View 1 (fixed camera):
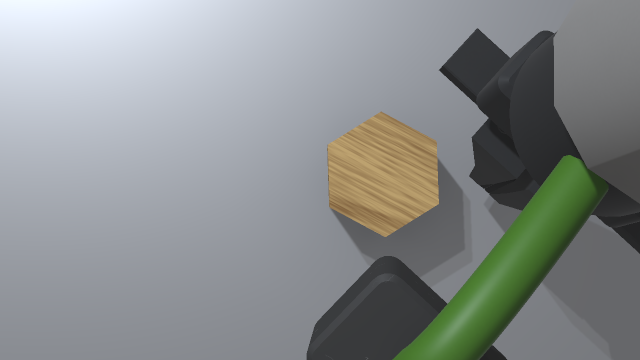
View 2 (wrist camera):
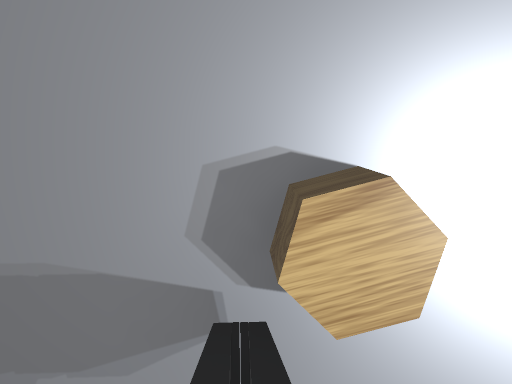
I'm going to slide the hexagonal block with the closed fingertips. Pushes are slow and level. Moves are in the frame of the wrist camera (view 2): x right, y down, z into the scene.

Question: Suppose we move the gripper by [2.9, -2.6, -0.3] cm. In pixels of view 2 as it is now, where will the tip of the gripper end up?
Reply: [334, 256]

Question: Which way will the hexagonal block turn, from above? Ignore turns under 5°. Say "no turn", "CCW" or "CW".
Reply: no turn
